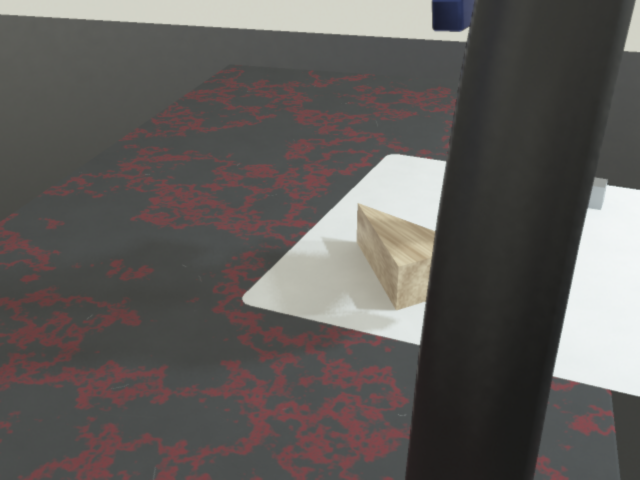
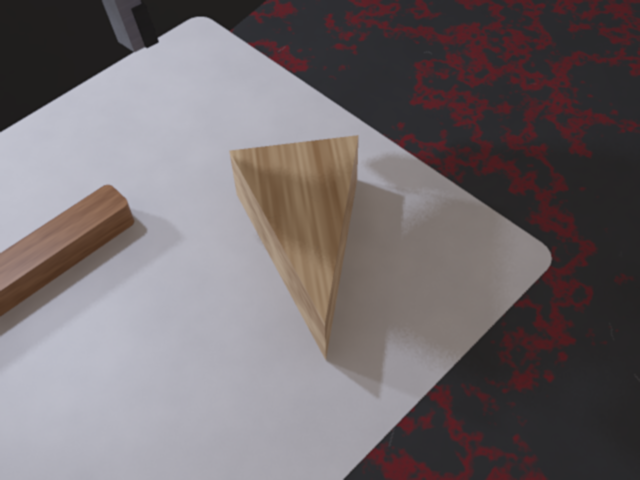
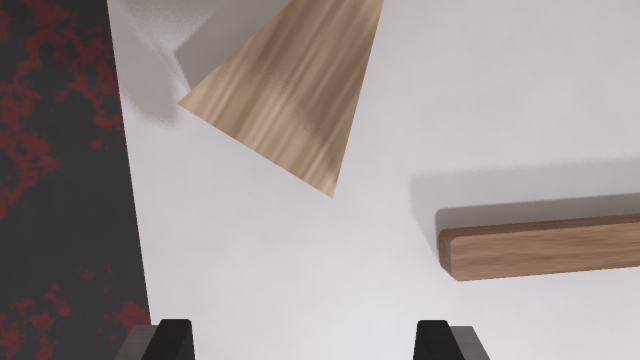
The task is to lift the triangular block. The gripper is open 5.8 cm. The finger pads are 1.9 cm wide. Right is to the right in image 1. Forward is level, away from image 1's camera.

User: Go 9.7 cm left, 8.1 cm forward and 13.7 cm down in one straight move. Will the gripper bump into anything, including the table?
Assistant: Yes
